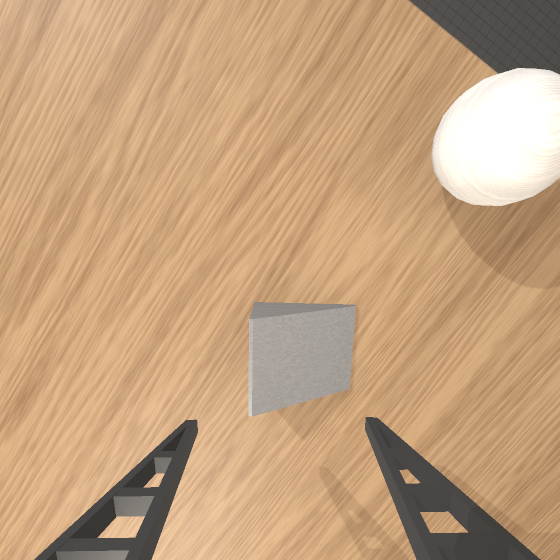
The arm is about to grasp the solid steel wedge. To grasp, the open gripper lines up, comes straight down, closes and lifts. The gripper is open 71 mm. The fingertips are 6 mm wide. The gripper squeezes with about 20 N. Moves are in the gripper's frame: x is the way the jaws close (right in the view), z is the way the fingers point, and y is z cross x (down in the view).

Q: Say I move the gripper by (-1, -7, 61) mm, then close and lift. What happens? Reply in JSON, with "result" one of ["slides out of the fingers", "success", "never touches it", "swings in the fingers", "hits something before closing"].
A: {"result": "hits something before closing"}

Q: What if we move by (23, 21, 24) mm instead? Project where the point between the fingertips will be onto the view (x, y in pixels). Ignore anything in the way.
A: (325, 429)

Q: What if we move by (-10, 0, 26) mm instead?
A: (261, 391)
